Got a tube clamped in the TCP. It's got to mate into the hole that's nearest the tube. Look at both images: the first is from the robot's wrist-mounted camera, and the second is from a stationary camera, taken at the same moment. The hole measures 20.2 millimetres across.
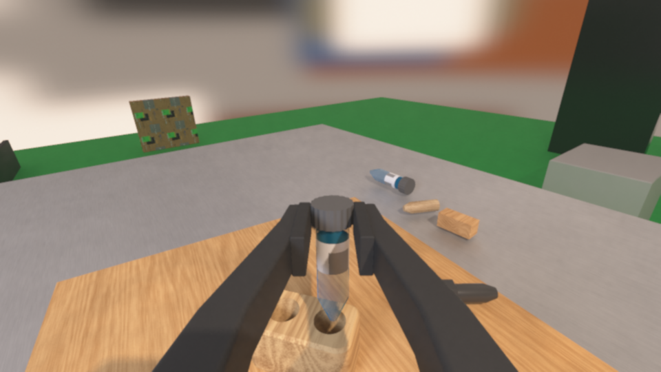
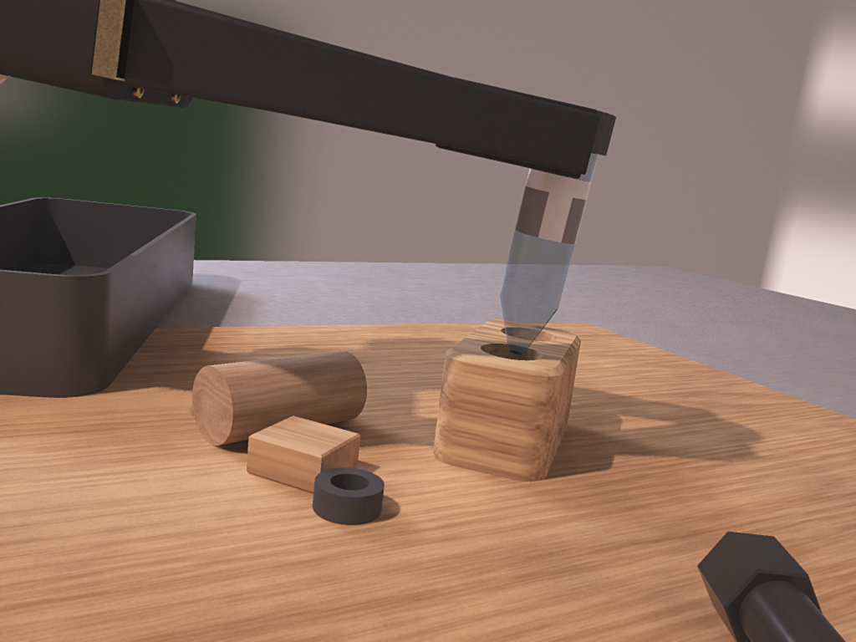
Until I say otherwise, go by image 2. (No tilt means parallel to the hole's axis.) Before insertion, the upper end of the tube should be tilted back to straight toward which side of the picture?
Left

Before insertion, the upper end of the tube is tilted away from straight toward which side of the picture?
Right

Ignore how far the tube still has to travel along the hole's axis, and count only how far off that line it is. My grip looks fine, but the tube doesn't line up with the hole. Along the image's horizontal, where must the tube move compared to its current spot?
To the left of it.

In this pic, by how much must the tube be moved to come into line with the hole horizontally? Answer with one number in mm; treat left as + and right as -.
+1.4 mm

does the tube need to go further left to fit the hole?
yes

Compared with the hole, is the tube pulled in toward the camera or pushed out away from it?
Pulled in

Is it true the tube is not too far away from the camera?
Yes

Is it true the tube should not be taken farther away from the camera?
No
